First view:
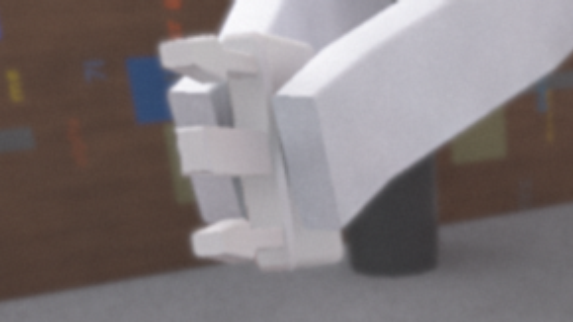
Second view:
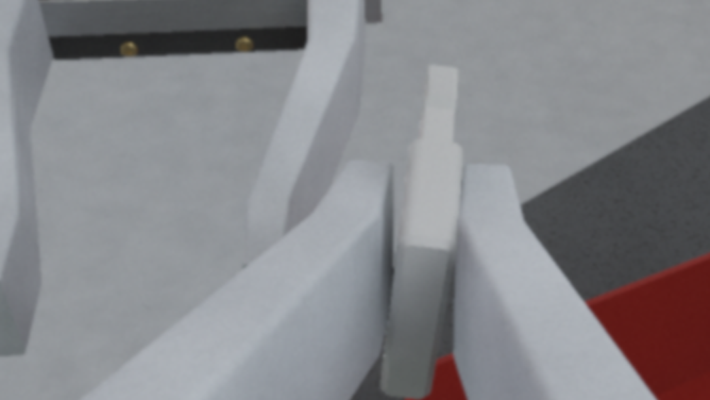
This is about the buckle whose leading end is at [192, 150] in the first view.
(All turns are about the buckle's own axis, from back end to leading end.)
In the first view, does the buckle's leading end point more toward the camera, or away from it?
Toward

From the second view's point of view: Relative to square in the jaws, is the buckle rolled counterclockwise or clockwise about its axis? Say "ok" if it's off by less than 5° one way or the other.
Clockwise
